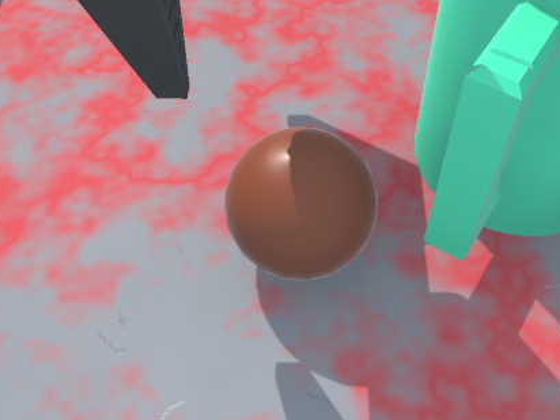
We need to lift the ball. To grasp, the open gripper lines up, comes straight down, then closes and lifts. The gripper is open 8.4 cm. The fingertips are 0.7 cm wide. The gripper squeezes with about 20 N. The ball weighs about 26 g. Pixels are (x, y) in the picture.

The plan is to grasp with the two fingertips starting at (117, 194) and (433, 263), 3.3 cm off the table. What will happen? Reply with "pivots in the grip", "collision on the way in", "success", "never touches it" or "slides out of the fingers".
slides out of the fingers
